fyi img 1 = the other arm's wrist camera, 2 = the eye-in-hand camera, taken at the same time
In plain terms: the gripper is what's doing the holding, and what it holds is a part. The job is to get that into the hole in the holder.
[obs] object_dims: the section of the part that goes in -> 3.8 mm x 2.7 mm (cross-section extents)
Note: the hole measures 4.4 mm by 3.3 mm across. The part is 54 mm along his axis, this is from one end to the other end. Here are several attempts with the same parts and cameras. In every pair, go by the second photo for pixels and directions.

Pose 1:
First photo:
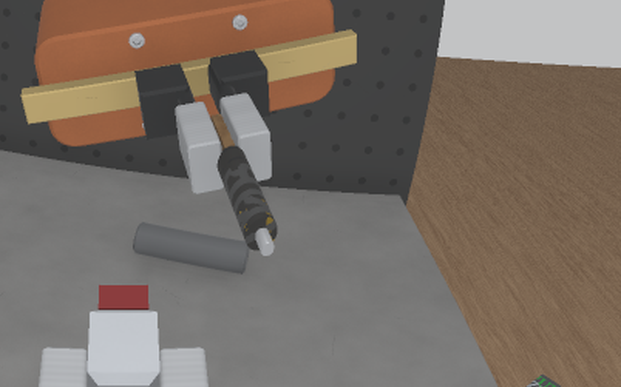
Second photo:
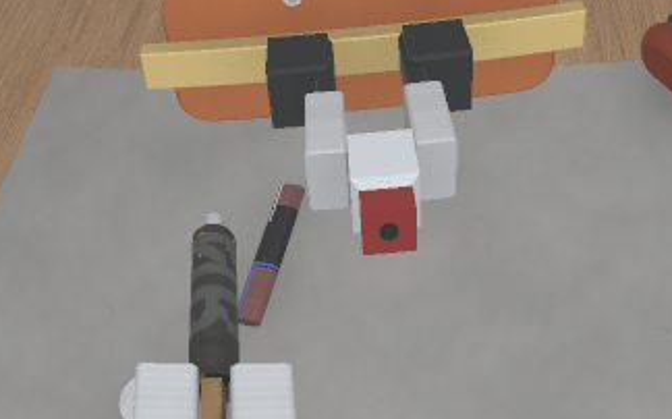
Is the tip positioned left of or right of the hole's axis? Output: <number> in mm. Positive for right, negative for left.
-30.8
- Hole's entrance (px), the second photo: (389, 232)

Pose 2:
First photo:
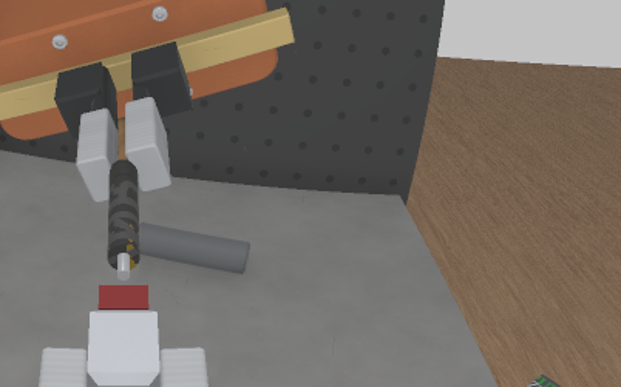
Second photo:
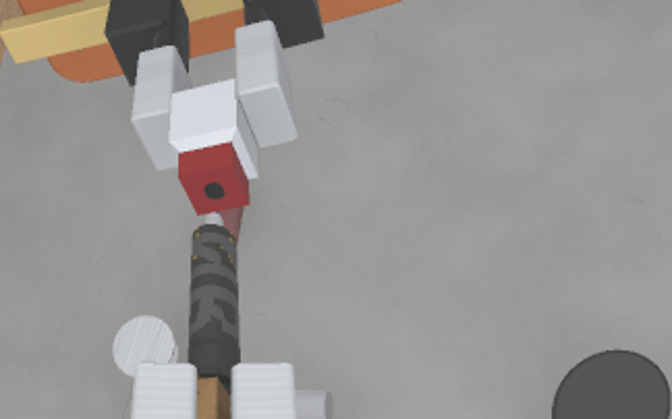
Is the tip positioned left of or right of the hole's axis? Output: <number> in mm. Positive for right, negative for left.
0.0
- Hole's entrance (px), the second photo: (214, 191)

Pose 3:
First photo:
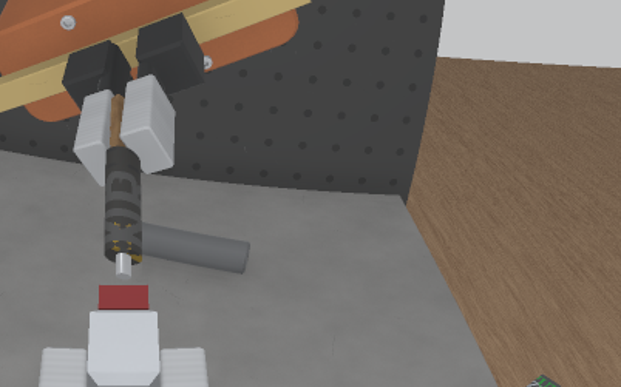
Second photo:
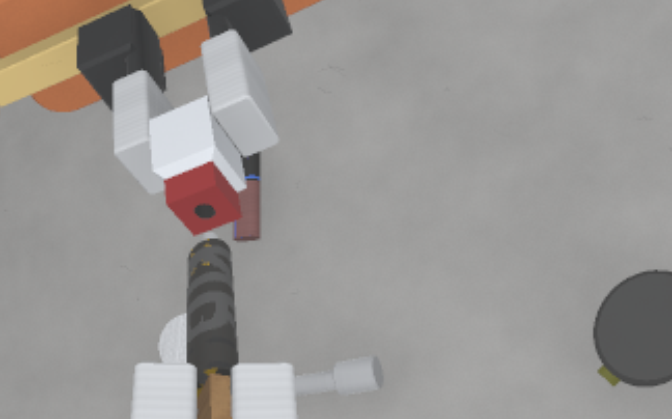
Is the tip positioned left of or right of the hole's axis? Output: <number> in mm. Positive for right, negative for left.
0.0
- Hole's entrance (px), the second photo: (204, 211)

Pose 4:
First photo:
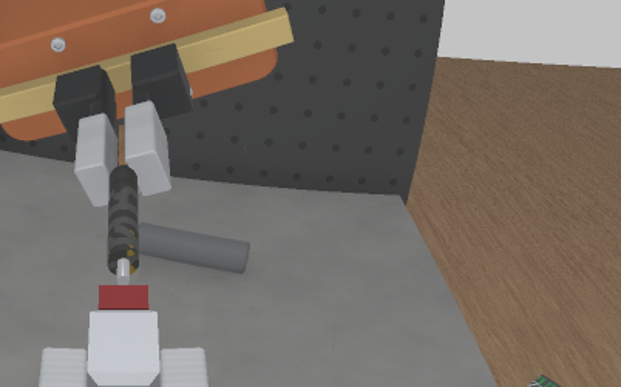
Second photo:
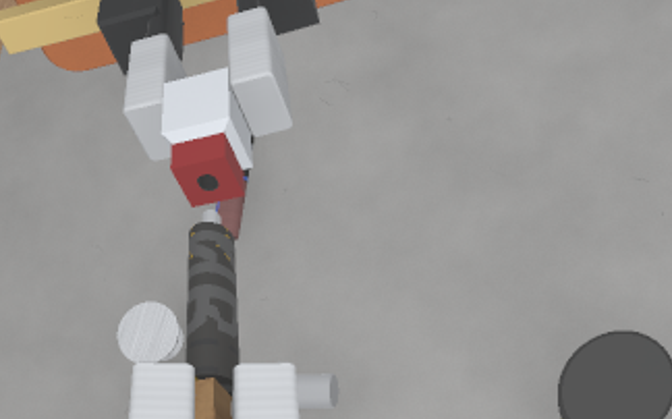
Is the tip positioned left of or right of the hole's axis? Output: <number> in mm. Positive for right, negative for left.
0.6
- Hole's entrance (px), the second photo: (208, 182)

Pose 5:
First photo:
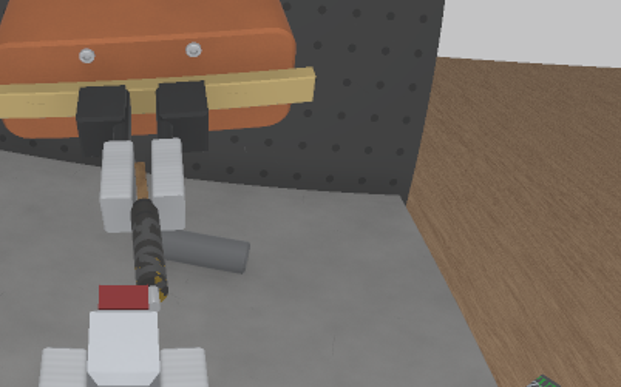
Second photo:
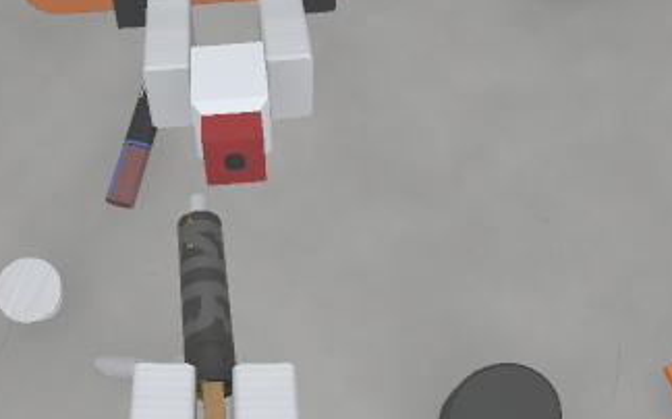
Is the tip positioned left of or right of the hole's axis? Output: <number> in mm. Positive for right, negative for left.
-6.4
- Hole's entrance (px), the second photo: (234, 162)

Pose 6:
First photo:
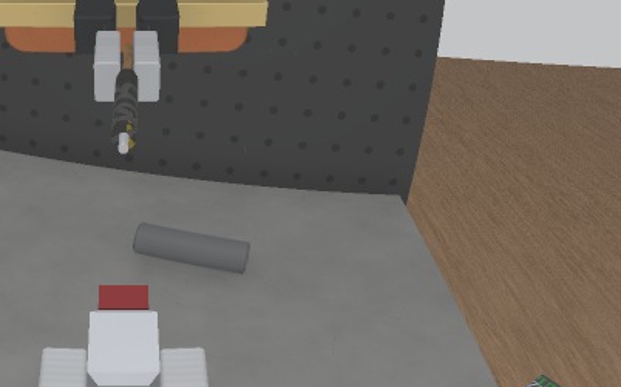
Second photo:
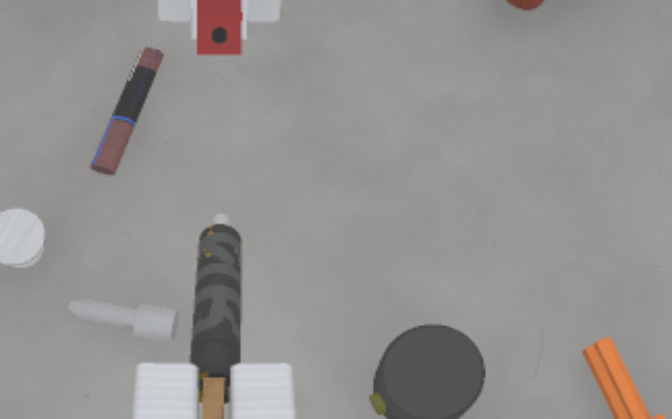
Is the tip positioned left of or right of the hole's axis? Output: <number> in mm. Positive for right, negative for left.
0.1
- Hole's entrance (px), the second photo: (219, 35)
